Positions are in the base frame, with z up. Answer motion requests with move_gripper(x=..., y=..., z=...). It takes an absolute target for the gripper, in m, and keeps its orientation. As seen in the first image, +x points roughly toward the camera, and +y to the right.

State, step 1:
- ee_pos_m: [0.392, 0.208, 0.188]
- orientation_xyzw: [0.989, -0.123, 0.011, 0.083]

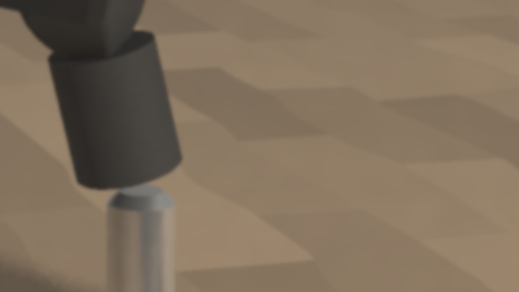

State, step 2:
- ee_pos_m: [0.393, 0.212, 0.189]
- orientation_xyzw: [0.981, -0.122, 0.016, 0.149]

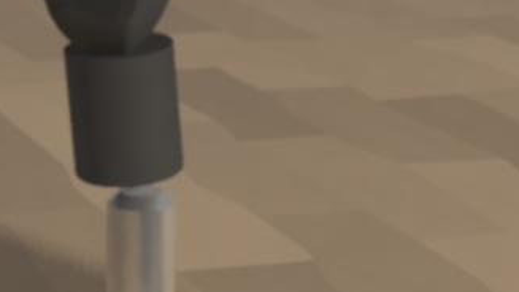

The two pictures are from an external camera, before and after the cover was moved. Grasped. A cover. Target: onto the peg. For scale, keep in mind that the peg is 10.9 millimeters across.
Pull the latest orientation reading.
[0.981, -0.122, 0.016, 0.149]

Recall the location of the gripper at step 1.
[0.392, 0.208, 0.188]

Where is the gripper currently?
[0.393, 0.212, 0.189]
